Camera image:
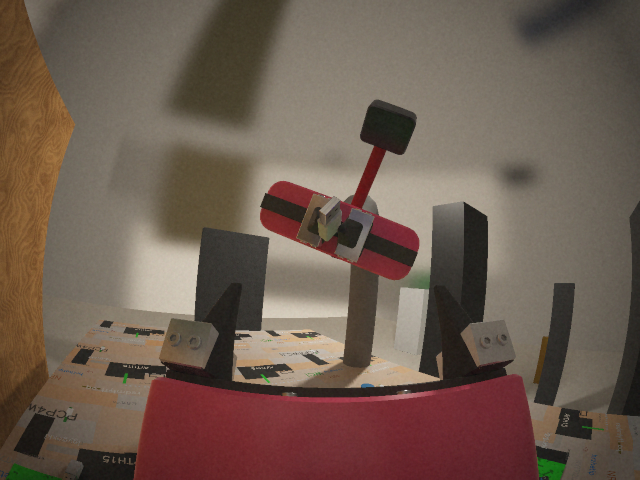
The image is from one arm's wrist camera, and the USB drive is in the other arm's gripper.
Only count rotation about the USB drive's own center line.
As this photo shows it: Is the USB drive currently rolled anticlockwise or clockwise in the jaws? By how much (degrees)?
Clockwise, 18 deg

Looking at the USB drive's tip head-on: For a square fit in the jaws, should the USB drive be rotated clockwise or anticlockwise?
Anticlockwise
